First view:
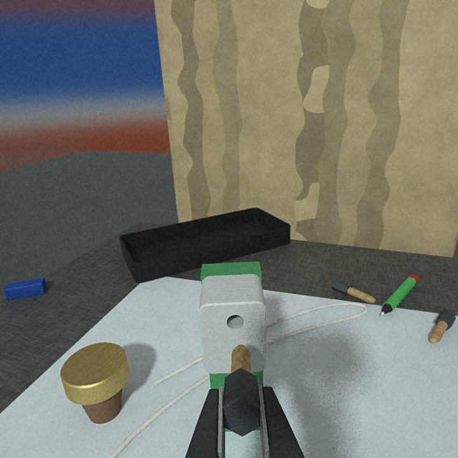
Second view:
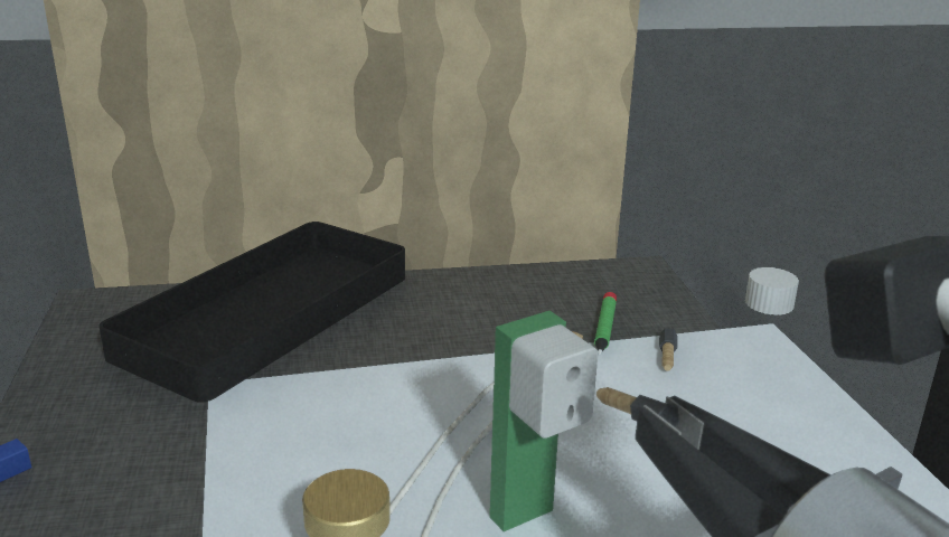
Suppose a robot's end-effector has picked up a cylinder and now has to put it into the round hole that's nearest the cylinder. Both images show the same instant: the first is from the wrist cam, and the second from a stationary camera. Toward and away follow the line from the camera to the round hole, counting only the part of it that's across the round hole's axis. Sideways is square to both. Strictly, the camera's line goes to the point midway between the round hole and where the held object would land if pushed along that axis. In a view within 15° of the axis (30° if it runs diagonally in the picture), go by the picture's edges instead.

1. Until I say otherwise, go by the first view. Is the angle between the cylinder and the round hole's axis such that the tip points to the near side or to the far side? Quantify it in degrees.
Far side, 16°

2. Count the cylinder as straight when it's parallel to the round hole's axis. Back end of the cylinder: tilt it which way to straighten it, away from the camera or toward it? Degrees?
Away from the camera, 16°

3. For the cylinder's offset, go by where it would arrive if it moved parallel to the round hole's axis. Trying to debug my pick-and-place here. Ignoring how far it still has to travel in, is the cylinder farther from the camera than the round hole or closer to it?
Farther

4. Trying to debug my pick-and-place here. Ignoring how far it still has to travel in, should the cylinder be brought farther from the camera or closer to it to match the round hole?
Closer

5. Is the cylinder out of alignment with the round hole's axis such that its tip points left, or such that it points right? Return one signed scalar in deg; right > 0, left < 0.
1

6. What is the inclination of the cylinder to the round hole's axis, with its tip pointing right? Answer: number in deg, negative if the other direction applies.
1
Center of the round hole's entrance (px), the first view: [235, 322]
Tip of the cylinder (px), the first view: [240, 349]
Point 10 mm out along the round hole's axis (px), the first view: [235, 335]
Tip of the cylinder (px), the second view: [600, 393]
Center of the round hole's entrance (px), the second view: [573, 374]
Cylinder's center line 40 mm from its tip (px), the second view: [656, 414]
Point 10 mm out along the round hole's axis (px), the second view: [586, 383]
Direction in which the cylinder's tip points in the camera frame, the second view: [-0.50, -0.11, 0.86]
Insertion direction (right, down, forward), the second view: [-0.54, -0.38, 0.76]
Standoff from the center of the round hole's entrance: 18 mm
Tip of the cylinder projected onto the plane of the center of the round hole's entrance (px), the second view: [576, 375]
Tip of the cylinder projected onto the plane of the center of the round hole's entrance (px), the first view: [239, 324]
